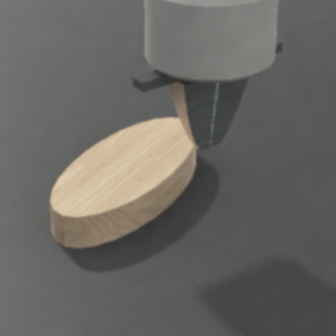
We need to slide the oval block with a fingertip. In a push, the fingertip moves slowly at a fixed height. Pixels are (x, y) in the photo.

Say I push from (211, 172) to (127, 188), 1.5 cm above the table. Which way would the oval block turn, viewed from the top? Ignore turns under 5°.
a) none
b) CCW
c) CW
c

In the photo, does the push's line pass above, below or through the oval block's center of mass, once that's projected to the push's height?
Below it

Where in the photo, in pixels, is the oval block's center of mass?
(127, 177)

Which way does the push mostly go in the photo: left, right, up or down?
left
